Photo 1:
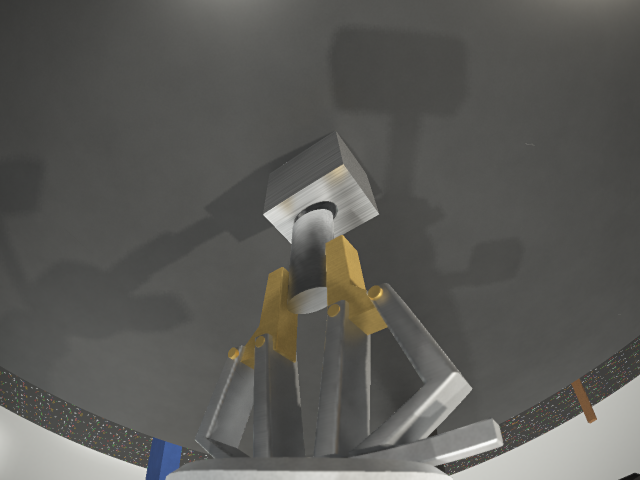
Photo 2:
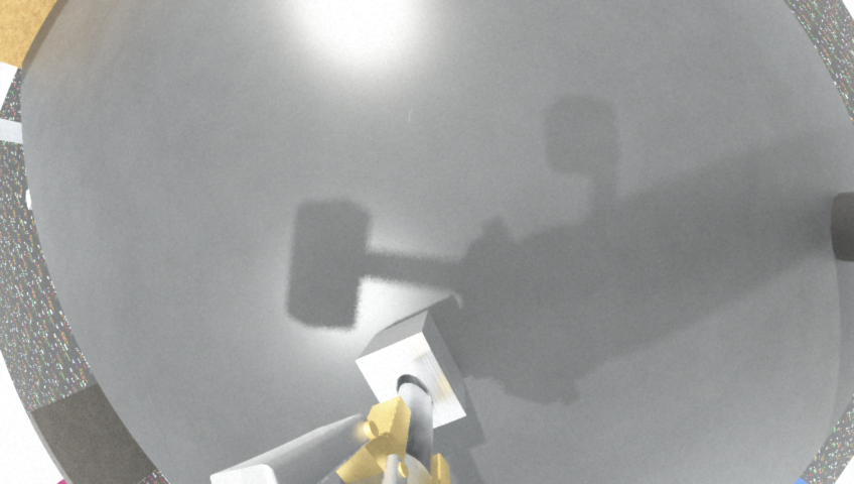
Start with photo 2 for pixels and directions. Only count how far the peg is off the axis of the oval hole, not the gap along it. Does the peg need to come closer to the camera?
Yes.

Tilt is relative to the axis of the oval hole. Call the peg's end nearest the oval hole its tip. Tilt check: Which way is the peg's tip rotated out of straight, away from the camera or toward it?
The tip is rotated 2° toward the camera.

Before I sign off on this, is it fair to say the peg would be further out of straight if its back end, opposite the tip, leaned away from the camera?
Yes

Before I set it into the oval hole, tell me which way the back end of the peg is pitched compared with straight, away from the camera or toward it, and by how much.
Away from the camera by 2°

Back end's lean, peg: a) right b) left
a

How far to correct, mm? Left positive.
1.4 mm
